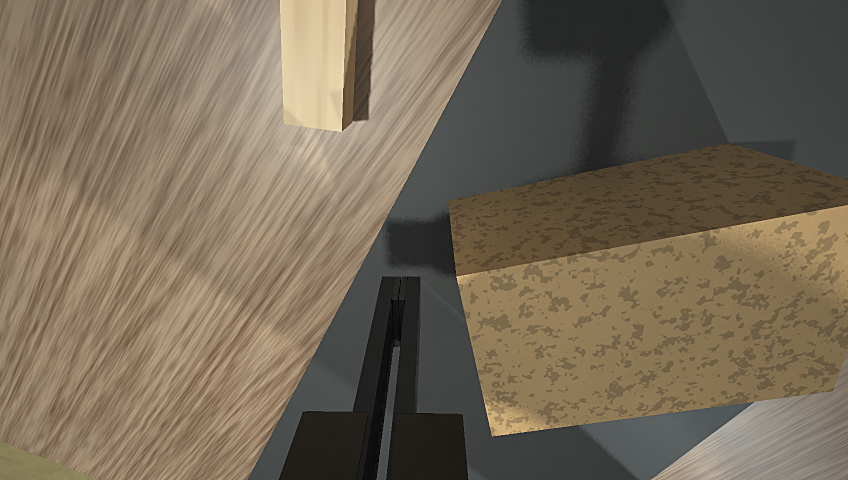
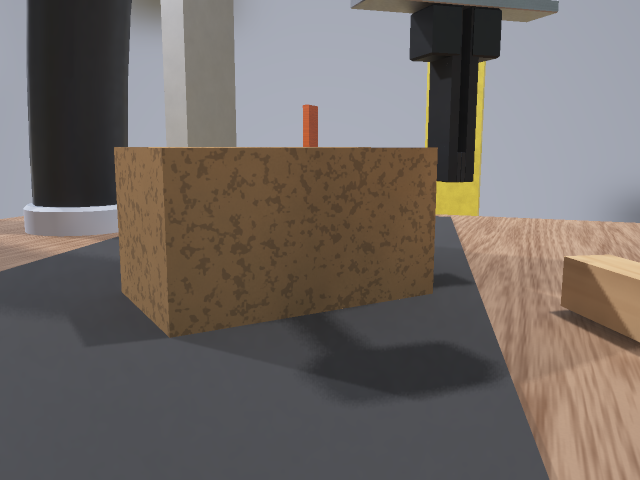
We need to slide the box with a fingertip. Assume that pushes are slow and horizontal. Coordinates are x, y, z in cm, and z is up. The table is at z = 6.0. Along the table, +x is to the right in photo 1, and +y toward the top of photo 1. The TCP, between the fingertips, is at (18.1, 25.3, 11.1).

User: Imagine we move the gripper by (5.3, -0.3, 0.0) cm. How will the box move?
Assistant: It slides along with almost no turn.

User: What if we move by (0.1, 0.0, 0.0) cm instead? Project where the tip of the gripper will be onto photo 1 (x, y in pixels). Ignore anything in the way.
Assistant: (404, 299)

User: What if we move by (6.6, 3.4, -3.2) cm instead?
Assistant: (565, 187)
